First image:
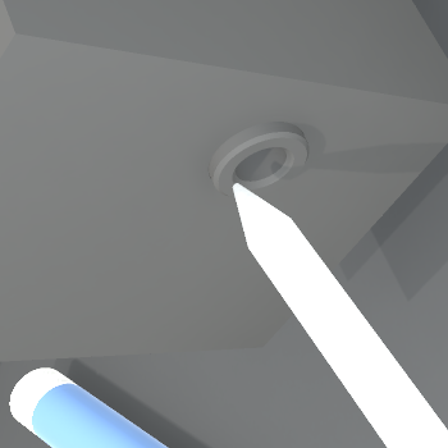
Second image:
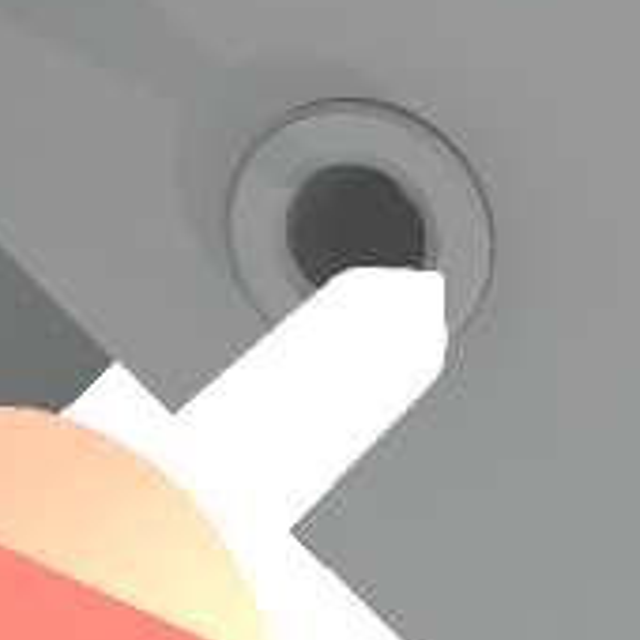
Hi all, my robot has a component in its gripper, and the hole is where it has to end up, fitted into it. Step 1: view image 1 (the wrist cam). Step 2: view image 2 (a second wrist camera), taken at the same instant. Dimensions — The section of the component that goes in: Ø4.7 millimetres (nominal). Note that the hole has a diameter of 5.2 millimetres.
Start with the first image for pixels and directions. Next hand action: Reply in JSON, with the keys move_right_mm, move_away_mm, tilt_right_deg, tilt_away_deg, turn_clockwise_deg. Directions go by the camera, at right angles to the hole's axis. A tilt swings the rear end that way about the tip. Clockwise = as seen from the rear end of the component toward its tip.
{"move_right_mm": 3.1, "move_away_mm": 1.5, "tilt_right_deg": -9, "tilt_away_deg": 7, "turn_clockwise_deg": 0}
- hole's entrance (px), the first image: [263, 168]
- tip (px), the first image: [235, 186]
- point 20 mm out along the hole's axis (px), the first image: [344, 339]
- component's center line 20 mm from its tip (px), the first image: [341, 333]
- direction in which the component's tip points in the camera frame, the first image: [-0.57, -0.62, 0.54]
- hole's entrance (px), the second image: [352, 235]
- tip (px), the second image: [434, 280]
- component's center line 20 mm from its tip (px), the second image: [259, 444]
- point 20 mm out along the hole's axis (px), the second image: [249, 315]
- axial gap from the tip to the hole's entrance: 1 mm
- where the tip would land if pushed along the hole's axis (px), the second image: [440, 275]
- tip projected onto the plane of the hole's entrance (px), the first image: [230, 174]
